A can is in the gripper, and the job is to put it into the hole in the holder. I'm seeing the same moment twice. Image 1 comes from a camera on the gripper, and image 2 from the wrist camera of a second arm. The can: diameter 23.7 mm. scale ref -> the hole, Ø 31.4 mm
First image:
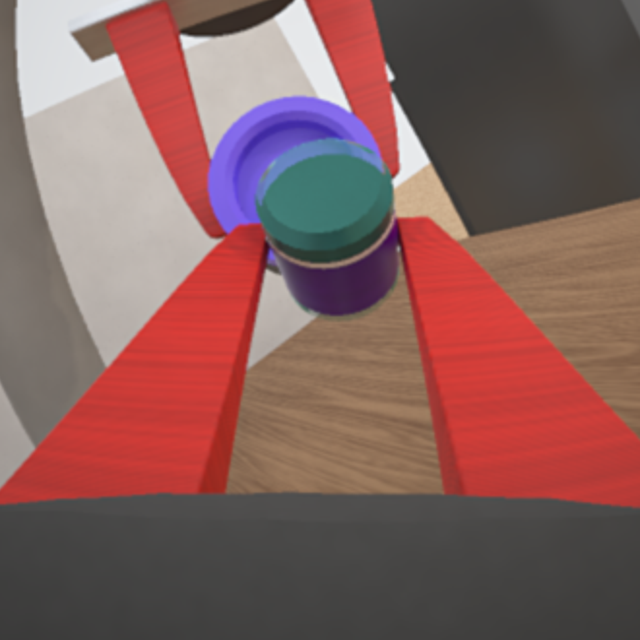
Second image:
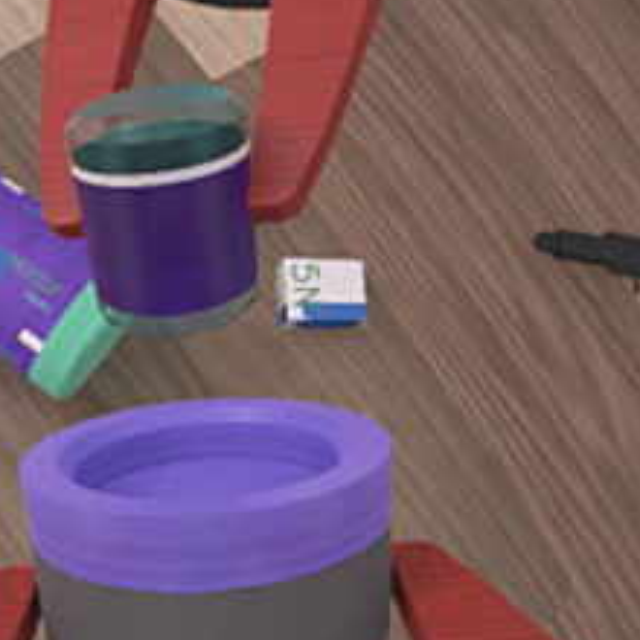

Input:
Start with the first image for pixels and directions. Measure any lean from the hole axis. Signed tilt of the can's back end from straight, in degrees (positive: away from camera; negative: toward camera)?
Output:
+20°
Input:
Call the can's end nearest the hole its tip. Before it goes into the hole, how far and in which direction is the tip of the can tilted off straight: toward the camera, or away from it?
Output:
20° toward the camera
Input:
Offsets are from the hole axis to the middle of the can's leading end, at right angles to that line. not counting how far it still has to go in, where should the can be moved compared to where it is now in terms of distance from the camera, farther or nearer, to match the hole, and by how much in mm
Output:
farther, 29.3 mm
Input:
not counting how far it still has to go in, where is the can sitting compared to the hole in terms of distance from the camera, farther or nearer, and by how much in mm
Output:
nearer, 29.3 mm
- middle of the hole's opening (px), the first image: (294, 174)
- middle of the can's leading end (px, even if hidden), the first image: (343, 274)
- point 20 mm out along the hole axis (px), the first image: (282, 142)
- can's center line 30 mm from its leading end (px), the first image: (322, 185)
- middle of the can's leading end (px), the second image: (180, 304)
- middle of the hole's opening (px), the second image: (205, 445)
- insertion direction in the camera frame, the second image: [0.07, 0.94, 0.32]
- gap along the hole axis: 12.5 mm
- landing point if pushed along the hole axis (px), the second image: (187, 387)
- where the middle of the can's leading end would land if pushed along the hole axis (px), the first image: (345, 283)
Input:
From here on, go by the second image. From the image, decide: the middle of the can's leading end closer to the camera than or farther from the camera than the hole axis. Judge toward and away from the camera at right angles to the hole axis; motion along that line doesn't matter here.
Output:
farther
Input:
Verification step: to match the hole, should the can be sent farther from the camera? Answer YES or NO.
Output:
NO
